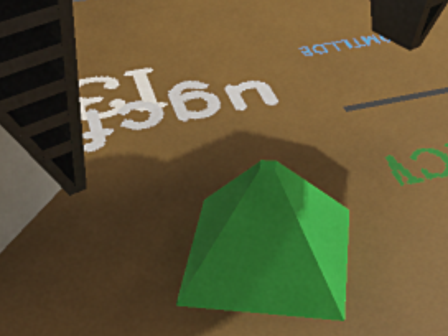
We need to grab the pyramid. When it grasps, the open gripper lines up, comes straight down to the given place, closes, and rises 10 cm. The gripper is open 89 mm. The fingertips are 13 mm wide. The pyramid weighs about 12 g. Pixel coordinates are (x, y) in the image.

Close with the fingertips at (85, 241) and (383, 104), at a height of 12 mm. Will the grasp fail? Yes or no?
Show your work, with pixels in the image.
Way in: clear.
The fingers overlap it by 5 mm from their tips.
They meet a corner or a slope.
That's too steep for friction to hold.
Answer: Yes
